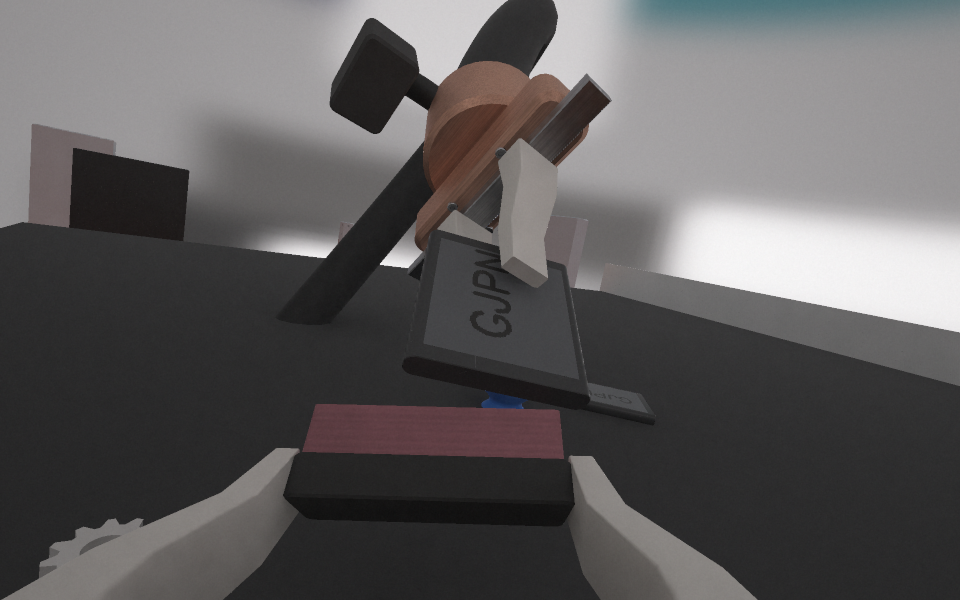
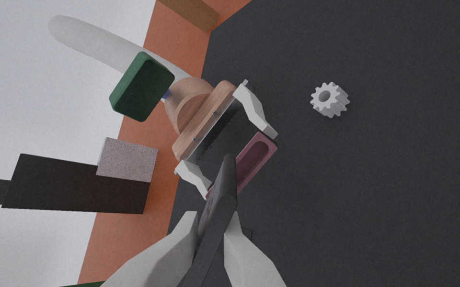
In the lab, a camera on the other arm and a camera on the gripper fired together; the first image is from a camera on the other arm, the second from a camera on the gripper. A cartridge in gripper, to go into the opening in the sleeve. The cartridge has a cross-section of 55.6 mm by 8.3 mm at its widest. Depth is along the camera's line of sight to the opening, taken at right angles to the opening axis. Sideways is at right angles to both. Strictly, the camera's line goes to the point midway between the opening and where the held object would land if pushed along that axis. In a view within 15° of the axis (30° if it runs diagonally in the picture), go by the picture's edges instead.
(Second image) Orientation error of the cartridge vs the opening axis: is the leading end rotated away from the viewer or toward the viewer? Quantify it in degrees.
Toward, 3°
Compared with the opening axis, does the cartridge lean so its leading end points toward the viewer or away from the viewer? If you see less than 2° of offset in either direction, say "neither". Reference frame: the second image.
Toward
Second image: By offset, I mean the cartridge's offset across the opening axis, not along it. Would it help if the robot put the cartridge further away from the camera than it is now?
No
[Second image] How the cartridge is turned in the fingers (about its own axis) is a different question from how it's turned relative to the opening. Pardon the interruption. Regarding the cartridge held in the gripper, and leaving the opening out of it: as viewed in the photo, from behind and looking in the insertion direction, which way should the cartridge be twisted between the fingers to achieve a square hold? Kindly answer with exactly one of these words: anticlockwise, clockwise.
anticlockwise
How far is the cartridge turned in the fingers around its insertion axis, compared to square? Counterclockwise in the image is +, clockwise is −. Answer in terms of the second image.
-22°
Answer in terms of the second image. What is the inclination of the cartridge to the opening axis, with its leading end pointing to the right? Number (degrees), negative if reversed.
-8
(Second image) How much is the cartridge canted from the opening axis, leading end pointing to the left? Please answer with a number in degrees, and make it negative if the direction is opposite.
8
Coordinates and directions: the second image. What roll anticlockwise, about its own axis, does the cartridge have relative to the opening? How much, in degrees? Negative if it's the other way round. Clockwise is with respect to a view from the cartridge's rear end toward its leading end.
17
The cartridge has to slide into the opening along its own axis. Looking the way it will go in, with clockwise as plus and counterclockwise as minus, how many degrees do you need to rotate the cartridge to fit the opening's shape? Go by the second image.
+17°
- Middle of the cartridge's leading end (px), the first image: [499, 384]
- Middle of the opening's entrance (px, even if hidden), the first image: [439, 421]
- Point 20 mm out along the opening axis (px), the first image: [444, 361]
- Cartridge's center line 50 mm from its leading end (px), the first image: [499, 274]
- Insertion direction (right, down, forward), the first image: [-0.03, 0.77, -0.64]
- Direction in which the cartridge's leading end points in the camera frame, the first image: [-0.03, 0.67, -0.74]
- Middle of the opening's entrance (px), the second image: [239, 173]
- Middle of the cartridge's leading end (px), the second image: [218, 188]
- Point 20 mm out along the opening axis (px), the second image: [237, 181]
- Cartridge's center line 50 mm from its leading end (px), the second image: [211, 231]
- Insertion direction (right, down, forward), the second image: [0.13, -0.14, 0.98]
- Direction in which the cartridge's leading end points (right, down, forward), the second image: [0.02, -0.23, 0.97]
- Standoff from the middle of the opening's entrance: 8.8 mm
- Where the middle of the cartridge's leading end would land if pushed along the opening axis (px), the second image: [220, 184]
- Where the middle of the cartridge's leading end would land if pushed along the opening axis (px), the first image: [499, 413]
